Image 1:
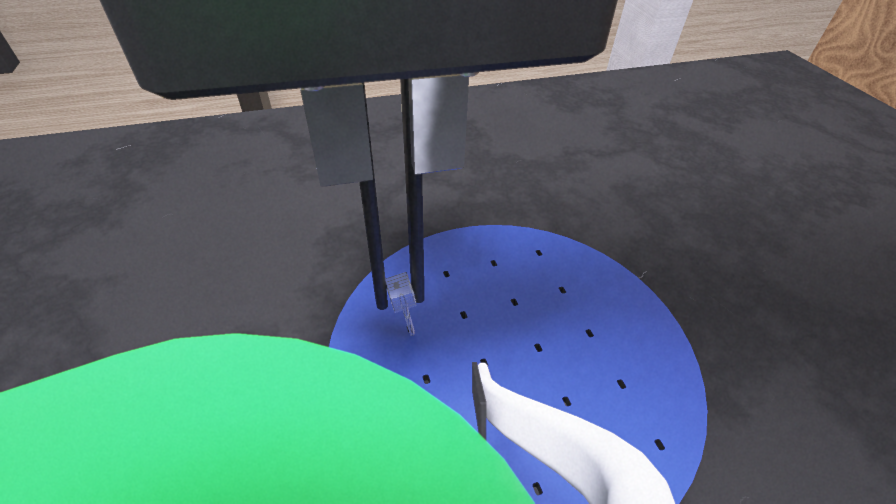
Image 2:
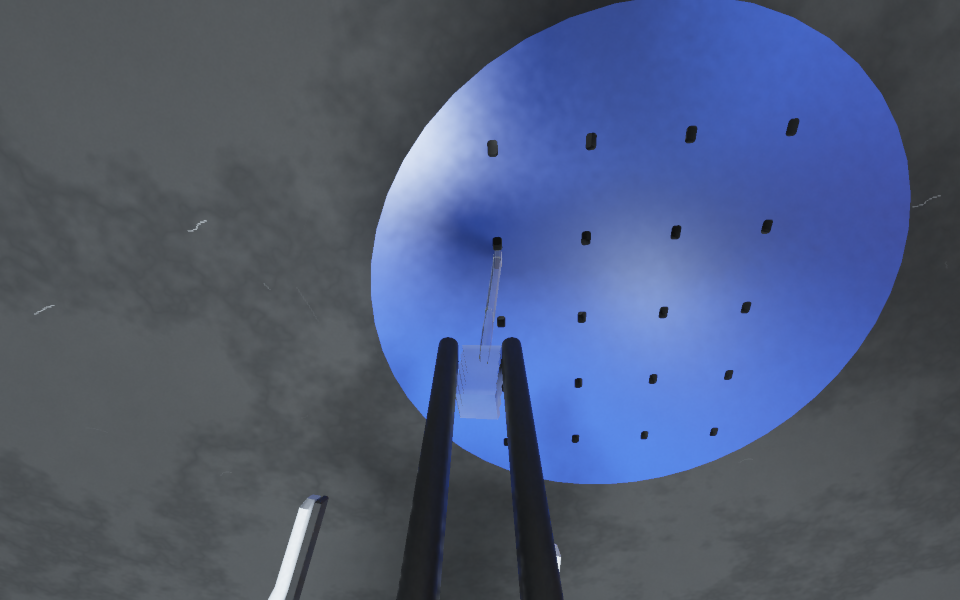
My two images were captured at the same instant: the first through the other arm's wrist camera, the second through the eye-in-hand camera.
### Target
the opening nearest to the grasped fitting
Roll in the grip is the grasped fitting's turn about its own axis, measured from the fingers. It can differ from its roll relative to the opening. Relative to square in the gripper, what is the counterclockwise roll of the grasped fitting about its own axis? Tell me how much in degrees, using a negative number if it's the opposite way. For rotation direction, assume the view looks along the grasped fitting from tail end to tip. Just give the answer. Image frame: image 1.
6

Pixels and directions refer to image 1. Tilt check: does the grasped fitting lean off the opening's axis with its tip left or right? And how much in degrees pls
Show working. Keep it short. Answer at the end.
Tip at [411, 331]
50 mm back along its center line: [400, 290]
If it were straight, that would be at [408, 259]
The difference has a component of 9.8 px left
At about 2.6 px/mm, that's 9.8 / 2.6 = 3.8 mm
Its tail end leans asin(3.8 / 50) = 4° that way, so its tip points right
=> right, 4°

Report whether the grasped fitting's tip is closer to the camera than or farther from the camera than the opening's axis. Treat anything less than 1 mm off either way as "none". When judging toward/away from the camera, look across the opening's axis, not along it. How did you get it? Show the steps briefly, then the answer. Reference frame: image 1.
Image 1: tip at [411, 331], opening at [410, 328]
Image 2: tip at [498, 255], opening at [497, 243]
Let g be the gap along the axis, d the offset away from image 1's camera, and s the offset to the right in image 1
s ≈ 0.7 mm
In image 1 it looks -1.5 mm out along the axis: 0.57 g + 0.82 d = -1.5
In image 2 it looks 3.4 mm out along the axis: 0.33 g - 0.91 d + 0.26 s = 3.4
Solving: g = 1.6 mm, d = -3.0 mm
=> closer

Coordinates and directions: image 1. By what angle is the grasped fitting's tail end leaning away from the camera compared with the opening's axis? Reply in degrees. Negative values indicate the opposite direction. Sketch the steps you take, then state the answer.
If it were straight, the grasped fitting would be seen about 34° from end-on
It's seen about 19° from end-on
Its tail end leans 34 - 19 = 15° closer to the camera, so its tip points farther from the camera
=> -15

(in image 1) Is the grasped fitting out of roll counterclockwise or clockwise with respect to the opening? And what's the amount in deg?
counterclockwise, 1°

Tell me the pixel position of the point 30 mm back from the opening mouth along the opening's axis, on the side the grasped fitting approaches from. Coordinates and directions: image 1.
[408, 288]

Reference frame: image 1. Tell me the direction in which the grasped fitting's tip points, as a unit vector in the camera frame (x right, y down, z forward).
[0.02, 0.47, 0.88]

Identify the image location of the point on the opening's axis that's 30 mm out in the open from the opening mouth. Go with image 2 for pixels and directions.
[502, 284]

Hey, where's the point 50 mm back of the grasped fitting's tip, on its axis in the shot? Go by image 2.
[479, 389]

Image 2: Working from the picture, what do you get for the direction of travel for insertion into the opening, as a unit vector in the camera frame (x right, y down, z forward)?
[0.00, -0.45, 0.89]

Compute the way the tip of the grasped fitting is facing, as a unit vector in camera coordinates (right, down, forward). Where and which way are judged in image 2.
[0.11, -0.66, 0.74]

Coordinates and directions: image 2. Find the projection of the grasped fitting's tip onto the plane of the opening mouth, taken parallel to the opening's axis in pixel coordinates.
[498, 253]

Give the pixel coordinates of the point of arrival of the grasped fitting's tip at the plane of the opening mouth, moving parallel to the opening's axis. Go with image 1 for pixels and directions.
[412, 333]

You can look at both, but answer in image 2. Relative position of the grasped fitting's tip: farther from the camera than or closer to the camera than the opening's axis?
farther

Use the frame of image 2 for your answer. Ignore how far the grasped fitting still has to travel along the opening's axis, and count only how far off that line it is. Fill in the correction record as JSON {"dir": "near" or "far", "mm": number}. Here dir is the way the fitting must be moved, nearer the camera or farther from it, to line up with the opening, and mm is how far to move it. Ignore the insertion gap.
{"dir": "near", "mm": 3.1}

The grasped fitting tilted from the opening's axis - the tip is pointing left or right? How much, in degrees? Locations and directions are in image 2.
right, 8°

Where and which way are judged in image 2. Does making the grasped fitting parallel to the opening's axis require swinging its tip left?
yes
